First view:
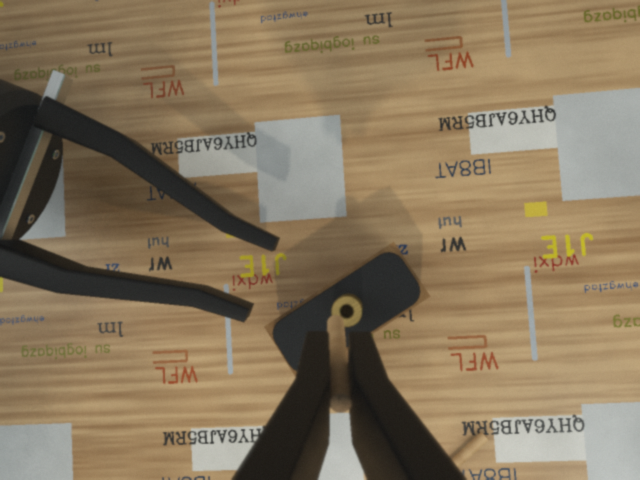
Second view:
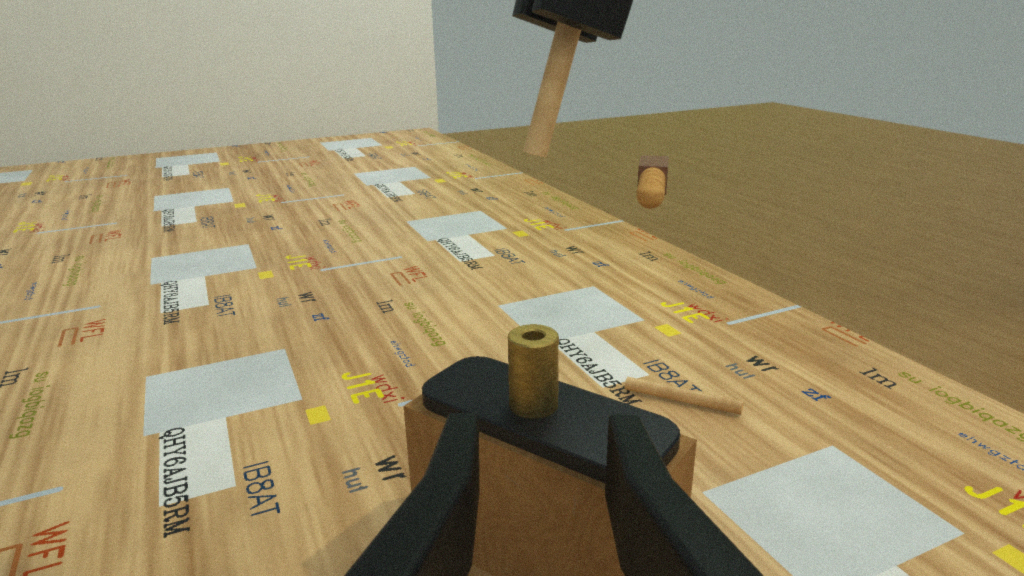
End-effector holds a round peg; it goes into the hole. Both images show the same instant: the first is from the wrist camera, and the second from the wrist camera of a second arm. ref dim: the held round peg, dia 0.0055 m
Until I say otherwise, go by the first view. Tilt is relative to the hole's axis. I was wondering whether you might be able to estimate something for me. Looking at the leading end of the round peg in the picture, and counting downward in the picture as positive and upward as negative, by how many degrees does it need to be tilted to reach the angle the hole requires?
+19.2°
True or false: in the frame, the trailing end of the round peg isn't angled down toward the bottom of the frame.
False
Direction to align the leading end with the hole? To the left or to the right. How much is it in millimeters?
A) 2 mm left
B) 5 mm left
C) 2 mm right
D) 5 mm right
C
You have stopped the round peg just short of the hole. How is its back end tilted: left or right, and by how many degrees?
Right, 5.0°
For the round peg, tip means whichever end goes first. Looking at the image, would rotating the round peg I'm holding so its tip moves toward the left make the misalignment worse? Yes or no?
Yes
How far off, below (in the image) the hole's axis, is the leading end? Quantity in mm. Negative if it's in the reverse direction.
0
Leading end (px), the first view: [335, 322]
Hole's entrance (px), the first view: [346, 311]
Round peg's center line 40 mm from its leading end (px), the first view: [339, 387]
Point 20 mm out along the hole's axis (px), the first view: [344, 315]
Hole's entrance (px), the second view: [533, 334]
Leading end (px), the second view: [534, 154]
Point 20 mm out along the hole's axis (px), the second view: [532, 261]
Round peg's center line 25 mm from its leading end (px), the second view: [564, 44]
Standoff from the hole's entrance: 47 mm
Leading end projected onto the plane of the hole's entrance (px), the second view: [535, 337]
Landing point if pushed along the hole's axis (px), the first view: [342, 311]
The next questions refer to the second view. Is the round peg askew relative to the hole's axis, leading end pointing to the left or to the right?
Left
